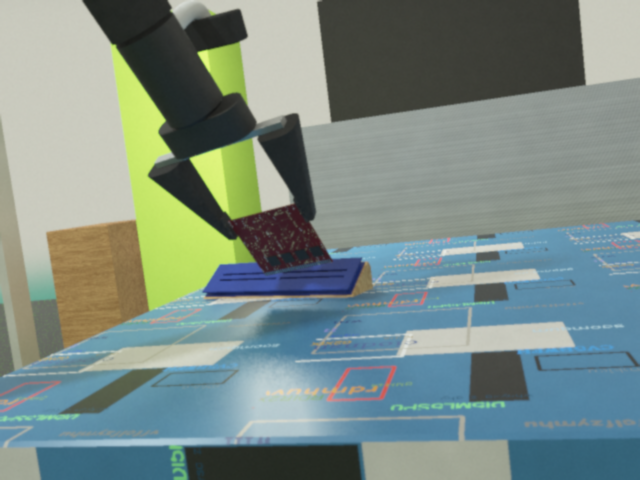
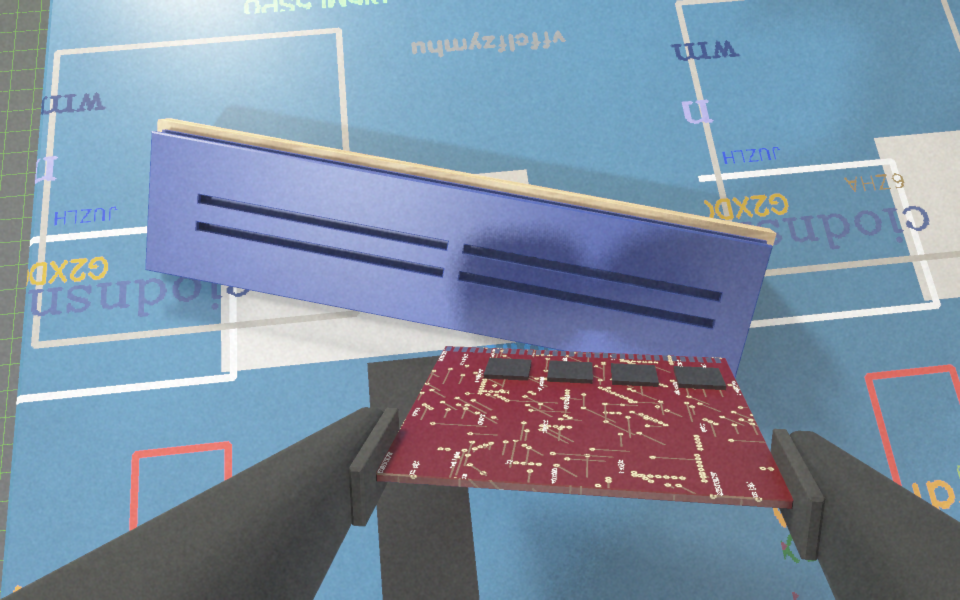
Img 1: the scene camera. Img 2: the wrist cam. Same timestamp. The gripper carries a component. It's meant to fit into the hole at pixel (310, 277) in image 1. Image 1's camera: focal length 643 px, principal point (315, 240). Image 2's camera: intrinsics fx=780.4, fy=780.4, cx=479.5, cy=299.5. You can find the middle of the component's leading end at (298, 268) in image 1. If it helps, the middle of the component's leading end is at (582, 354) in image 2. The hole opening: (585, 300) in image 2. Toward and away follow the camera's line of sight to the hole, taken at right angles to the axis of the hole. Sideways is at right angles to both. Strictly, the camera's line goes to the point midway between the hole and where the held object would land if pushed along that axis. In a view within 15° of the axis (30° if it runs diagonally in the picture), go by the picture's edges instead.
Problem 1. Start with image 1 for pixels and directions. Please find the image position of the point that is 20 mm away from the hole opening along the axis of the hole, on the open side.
(301, 261)
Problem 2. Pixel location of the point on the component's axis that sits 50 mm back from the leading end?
(271, 226)
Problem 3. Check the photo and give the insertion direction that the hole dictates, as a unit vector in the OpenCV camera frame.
[0.40, 0.72, 0.56]
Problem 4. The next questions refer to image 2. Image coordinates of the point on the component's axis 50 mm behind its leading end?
(578, 446)
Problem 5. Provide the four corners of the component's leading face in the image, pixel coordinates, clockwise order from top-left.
(450, 345), (719, 357), (718, 363), (450, 351)
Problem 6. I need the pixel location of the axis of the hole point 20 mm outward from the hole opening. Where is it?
(588, 323)
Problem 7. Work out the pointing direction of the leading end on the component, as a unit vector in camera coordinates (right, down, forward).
[0.14, -0.27, 0.95]
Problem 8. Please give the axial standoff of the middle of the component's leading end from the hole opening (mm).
19.2 mm
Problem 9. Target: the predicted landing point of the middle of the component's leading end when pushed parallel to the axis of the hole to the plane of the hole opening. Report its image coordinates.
(580, 330)
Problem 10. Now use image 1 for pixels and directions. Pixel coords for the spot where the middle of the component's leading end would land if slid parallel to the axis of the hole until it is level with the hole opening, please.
(307, 284)
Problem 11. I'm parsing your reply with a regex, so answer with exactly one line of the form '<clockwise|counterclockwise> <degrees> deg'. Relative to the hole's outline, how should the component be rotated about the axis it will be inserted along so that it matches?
clockwise 10 deg
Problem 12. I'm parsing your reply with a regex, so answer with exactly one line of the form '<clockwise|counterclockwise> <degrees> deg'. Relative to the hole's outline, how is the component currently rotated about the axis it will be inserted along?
counterclockwise 10 deg
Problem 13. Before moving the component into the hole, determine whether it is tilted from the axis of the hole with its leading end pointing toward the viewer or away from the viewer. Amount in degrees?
Toward, 1 degree
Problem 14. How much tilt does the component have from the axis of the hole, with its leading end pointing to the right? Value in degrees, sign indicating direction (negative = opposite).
2
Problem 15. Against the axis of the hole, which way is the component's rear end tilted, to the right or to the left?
Left
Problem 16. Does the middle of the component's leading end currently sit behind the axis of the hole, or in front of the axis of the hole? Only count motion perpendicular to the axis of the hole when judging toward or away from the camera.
In front
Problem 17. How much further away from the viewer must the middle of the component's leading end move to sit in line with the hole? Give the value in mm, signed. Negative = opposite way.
6.4
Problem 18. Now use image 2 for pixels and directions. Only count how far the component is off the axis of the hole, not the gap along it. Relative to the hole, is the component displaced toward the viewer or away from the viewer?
Away from the viewer
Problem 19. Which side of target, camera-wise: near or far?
Far.
